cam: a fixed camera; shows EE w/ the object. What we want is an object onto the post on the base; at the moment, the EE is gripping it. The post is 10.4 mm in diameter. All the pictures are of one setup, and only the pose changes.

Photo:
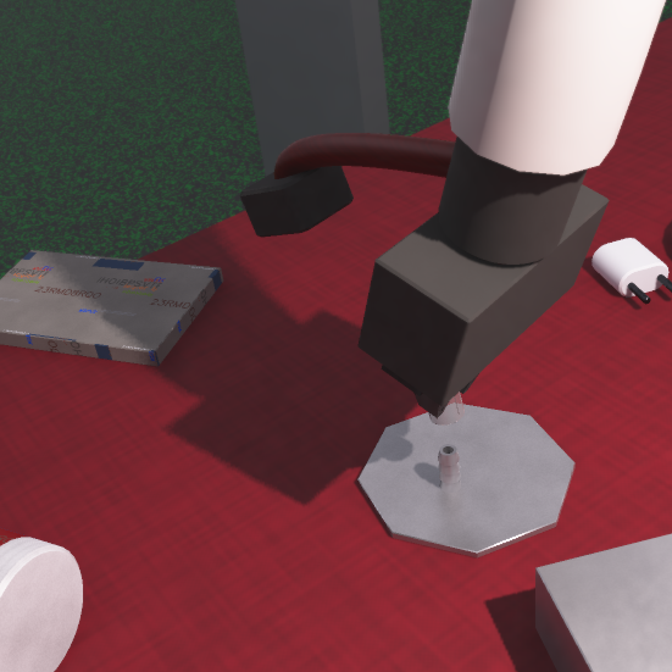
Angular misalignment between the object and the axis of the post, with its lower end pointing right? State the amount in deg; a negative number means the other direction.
9.2

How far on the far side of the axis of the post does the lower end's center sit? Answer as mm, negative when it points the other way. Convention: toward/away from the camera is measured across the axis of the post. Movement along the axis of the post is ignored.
1.8

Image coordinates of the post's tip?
(448, 449)

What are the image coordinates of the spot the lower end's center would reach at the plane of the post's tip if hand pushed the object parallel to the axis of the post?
(449, 447)

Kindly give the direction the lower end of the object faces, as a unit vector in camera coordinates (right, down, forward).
[0.30, 0.83, 0.47]

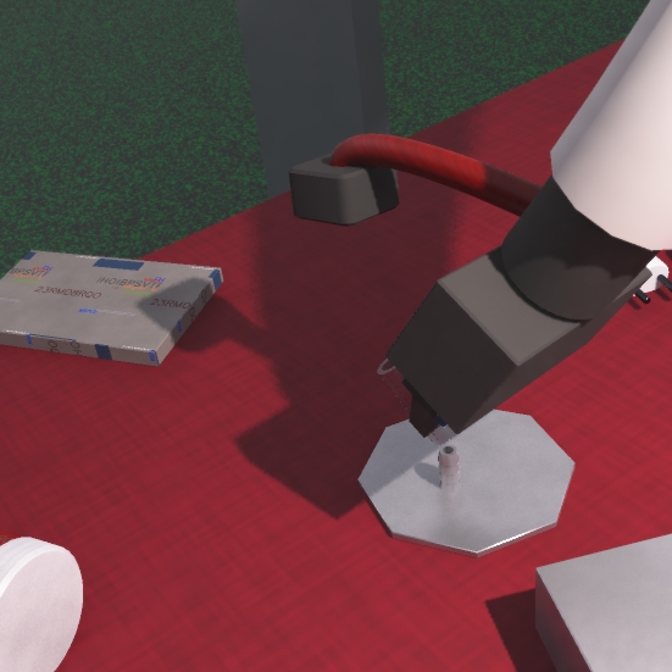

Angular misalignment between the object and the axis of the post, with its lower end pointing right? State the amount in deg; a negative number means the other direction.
30.6

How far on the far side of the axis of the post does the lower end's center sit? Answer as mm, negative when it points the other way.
0.0

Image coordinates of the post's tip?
(448, 449)

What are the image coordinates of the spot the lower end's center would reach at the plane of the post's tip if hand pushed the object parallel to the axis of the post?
(448, 449)

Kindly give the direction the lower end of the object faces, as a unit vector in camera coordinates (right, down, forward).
[0.61, 0.74, 0.27]

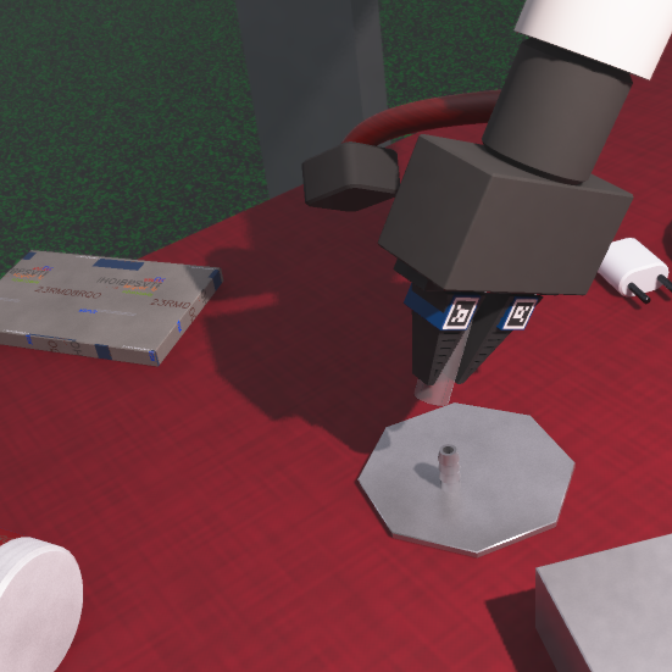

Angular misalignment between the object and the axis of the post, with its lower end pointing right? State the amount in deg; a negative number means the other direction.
-19.1

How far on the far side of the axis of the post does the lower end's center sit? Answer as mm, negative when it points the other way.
3.2

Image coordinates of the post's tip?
(448, 449)

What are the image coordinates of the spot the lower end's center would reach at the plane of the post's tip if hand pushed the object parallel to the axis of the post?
(434, 446)

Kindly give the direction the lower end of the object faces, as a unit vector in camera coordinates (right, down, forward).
[-0.22, 0.93, 0.29]

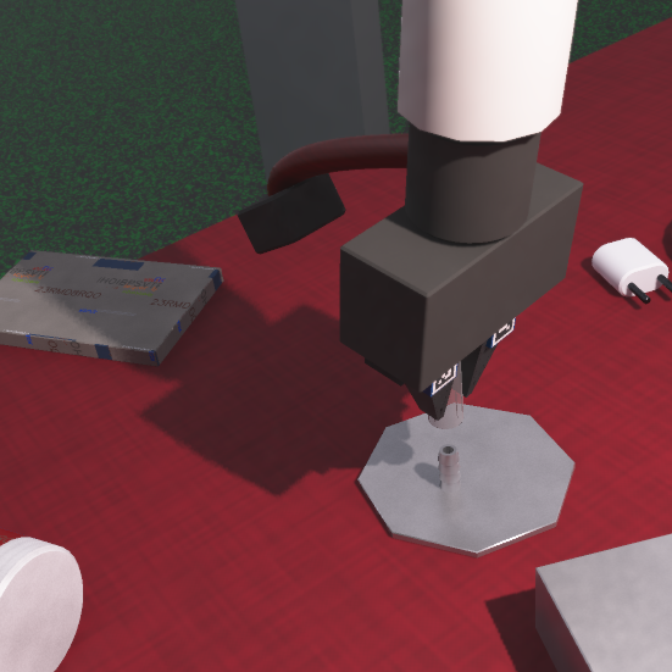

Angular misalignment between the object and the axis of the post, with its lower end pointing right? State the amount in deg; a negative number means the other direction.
0.0

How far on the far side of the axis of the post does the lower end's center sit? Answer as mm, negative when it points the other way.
0.0

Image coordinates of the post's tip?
(448, 449)

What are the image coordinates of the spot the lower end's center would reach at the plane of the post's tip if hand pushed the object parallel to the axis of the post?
(448, 449)

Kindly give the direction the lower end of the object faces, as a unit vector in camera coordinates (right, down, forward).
[0.15, 0.80, 0.58]

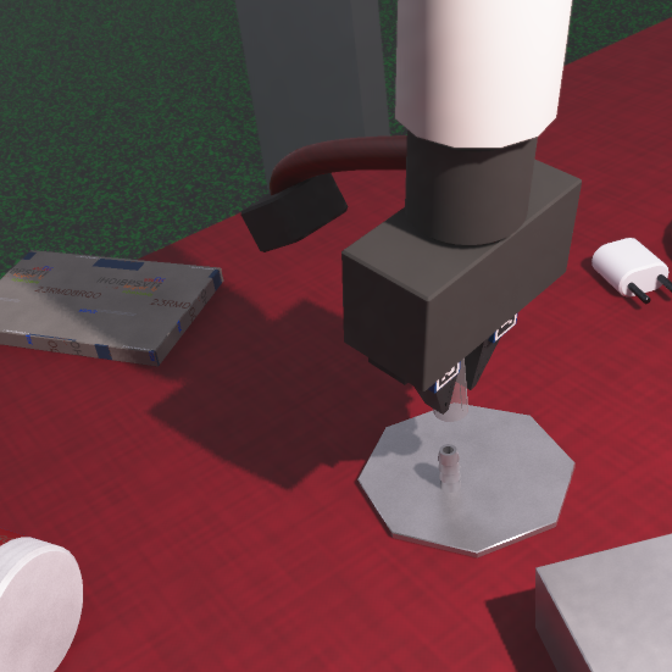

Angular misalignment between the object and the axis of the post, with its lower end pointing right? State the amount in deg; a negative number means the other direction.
1.3

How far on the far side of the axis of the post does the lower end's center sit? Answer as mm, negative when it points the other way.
7.8

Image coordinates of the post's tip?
(448, 449)

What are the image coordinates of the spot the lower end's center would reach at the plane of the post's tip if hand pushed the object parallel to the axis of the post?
(452, 438)

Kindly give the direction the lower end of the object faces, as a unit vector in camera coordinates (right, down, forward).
[0.18, 0.78, 0.61]

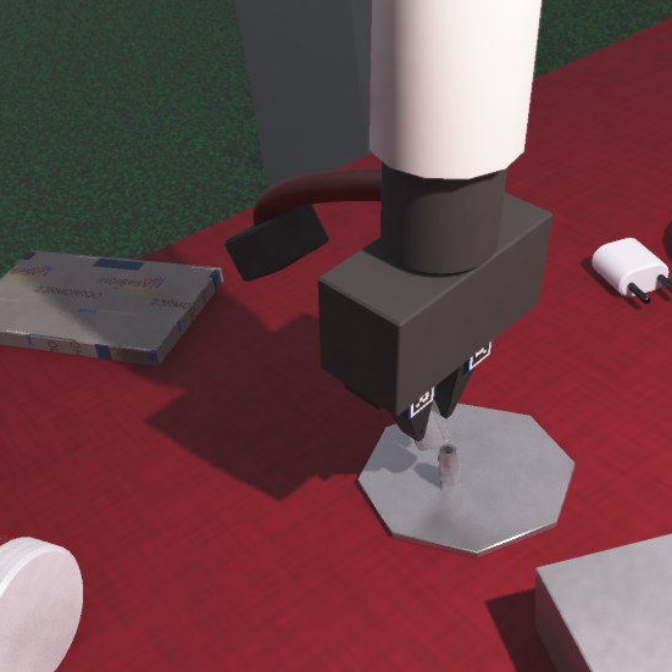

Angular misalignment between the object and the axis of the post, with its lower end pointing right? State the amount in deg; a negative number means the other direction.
17.3

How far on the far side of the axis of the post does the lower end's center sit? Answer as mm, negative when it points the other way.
1.8

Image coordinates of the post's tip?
(448, 449)

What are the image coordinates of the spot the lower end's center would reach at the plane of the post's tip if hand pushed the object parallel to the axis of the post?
(434, 448)

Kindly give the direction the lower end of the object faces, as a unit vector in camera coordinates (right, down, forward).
[0.40, 0.89, 0.20]

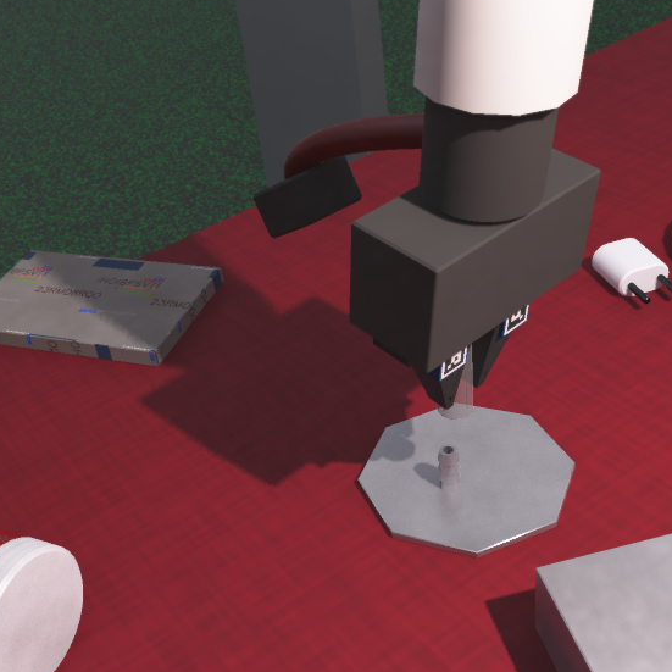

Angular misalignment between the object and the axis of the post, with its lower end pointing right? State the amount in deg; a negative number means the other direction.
-0.8

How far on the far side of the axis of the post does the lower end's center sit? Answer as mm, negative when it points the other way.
-1.3

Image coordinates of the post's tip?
(448, 449)

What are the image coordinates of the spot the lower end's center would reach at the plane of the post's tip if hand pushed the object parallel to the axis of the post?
(458, 451)

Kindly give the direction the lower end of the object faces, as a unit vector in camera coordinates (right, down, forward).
[0.13, 0.82, 0.56]

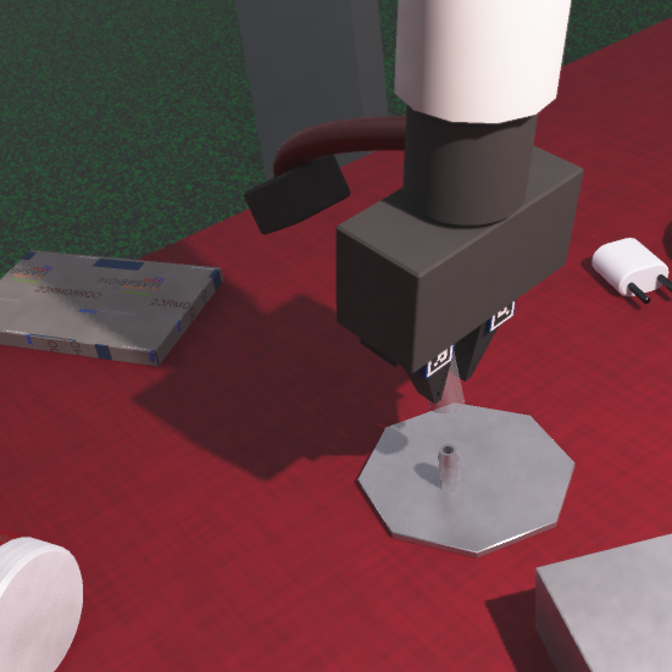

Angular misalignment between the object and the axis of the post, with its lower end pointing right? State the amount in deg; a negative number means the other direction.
7.6

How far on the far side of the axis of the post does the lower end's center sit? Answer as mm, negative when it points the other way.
3.7

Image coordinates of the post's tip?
(448, 449)

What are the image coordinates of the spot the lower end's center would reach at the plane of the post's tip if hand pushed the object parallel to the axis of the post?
(449, 444)

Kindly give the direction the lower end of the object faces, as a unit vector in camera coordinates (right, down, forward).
[0.26, 0.89, 0.38]
